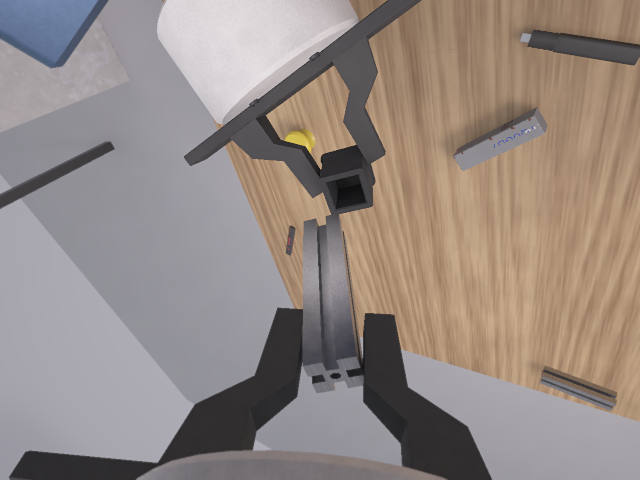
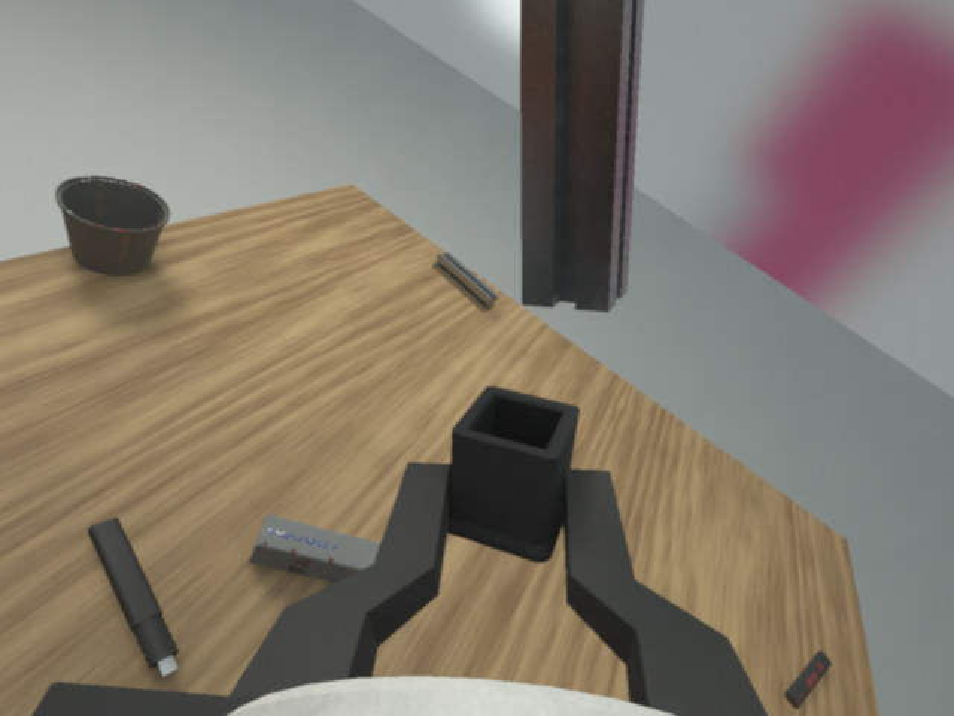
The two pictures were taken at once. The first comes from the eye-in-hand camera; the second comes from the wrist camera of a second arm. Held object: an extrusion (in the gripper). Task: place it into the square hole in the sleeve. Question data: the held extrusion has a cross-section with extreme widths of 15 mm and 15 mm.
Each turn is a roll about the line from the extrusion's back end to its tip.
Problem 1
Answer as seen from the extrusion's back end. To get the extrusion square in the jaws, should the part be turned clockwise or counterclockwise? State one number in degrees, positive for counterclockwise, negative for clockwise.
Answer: -13.9

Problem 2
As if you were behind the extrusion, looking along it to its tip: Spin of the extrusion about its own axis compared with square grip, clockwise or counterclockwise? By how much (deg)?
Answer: counterclockwise, 13.9°

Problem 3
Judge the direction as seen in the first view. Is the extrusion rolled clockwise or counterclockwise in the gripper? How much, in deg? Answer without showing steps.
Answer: counterclockwise, 13.9°
